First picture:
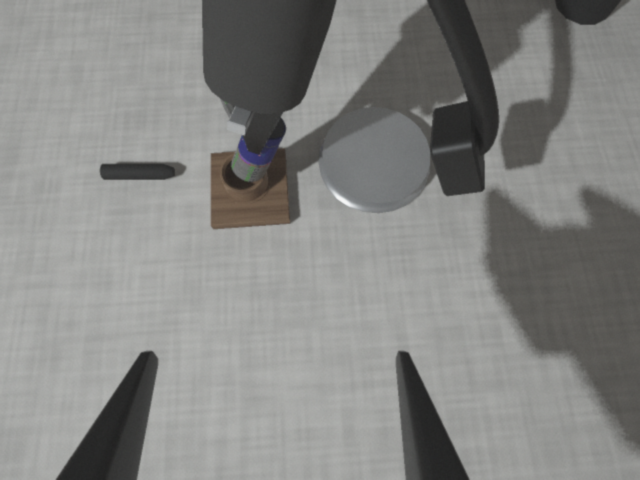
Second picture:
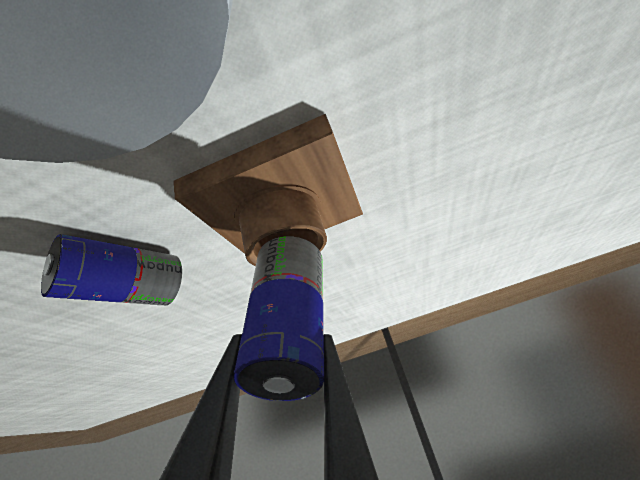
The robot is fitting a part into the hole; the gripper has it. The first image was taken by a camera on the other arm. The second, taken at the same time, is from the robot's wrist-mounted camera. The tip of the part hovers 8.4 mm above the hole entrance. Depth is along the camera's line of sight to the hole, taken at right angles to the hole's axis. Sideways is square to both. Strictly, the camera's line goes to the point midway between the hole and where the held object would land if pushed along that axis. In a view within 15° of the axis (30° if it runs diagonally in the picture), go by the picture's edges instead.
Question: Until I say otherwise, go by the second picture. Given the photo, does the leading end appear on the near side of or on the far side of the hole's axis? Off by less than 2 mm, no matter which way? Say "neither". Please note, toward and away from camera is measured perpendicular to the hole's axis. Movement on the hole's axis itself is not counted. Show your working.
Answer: The second picture: leading end at (290, 260), hole at (287, 249)
The first picture: leading end at (248, 167), hole at (242, 171)
Let g be the gap along the axis, d the offset away from the second picture's camera, and s the offset to the right in the second picture
s ≈ 0.1 mm
In the second picture it looks 4.5 mm out along the axis: 0.88 g + 0.47 d = 4.5
In the first picture it looks 5.1 mm across the axis (right is positive): -0.85 d - 0.52 s = 5.1
Solving: g = 8.4 mm, d = -6.1 mm
=> Near side

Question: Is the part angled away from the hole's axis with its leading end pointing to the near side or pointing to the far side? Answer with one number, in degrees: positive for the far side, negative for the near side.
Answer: 21

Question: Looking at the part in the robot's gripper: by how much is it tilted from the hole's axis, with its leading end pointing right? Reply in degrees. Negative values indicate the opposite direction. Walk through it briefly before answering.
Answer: Leading end at (290, 260)
50 mm back along its center line: (279, 381)
If it were straight, that would be at (323, 392)
The difference has a component of 37.9 px left
At about 3.27 px/mm, that's 37.9 / 3.27 = 11.6 mm
Its back end leans asin(11.6 / 50) = 13° that way, so its leading end points right
=> 13
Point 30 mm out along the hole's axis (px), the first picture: (235, 151)
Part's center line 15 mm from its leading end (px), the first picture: (253, 155)
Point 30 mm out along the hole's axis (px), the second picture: (304, 316)
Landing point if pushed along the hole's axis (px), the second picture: (285, 242)
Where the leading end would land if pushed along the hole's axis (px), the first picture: (250, 172)

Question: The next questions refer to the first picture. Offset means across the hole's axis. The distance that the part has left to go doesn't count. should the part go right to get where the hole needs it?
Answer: no

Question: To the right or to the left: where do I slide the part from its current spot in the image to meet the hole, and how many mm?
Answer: To the left, 5.1 mm
